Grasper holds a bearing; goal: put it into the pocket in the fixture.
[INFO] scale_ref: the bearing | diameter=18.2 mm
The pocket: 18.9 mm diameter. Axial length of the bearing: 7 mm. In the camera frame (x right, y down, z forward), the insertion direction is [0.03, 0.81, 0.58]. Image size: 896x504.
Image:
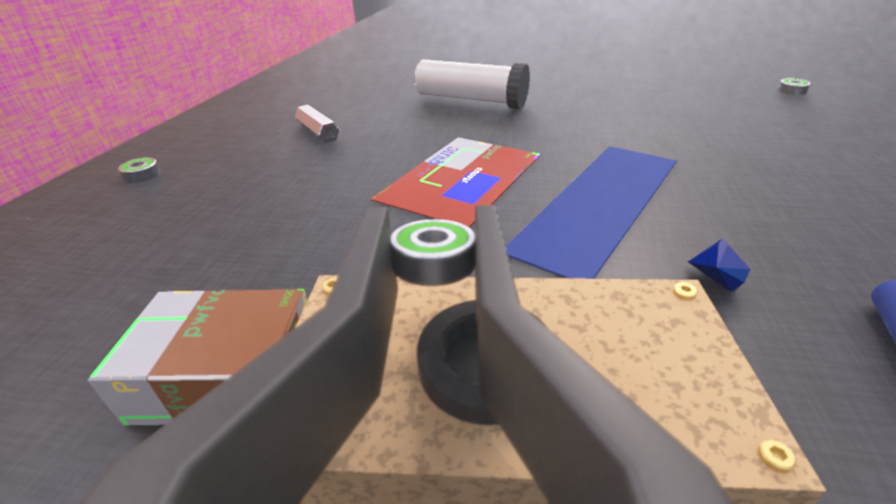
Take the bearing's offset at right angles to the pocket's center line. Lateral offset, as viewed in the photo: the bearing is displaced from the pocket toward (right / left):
Left
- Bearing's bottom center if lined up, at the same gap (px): (487, 298)
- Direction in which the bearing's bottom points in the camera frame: [0.01, 0.89, 0.45]
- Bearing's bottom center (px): (433, 264)
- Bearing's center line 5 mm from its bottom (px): (433, 243)
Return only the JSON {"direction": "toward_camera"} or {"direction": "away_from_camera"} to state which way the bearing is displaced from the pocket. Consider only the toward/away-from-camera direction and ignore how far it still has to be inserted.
{"direction": "away_from_camera"}
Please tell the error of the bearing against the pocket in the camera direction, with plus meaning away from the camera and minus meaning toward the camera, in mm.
+11.2 mm
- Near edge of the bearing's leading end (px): (432, 286)
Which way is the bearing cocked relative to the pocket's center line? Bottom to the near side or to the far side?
Near side
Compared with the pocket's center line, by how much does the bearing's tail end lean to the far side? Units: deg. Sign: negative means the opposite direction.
9
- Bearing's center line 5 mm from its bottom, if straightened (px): (432, 245)
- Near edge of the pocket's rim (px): (489, 382)
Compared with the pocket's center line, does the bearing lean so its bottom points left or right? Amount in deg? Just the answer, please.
1° left
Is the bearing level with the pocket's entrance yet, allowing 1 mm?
No
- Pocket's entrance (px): (486, 345)
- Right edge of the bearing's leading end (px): (475, 264)
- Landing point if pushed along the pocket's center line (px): (436, 310)
